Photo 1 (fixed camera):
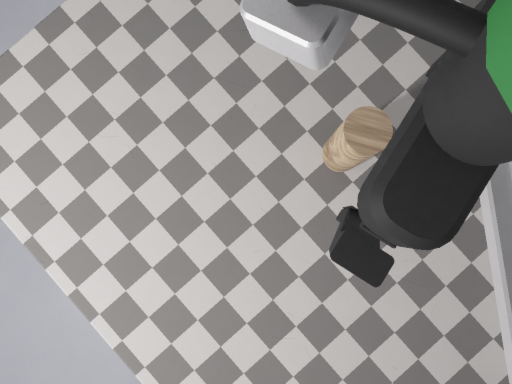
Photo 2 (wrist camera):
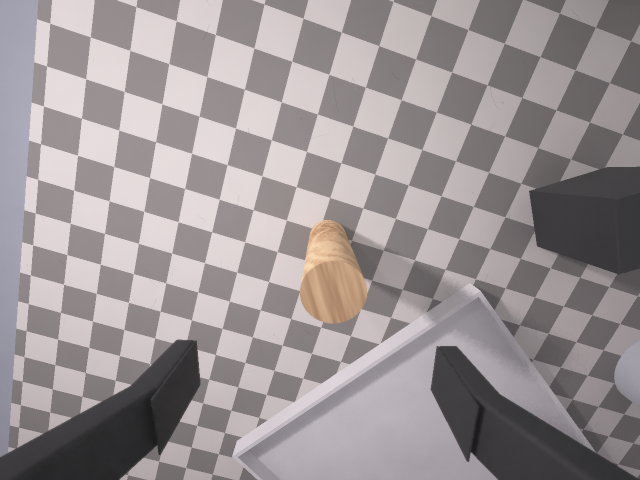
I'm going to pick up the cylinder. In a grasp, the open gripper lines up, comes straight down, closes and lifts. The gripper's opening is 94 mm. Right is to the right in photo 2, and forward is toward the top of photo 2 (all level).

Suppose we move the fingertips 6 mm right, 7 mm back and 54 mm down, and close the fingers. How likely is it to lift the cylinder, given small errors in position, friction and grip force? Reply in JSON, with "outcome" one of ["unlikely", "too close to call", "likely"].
{"outcome": "unlikely"}
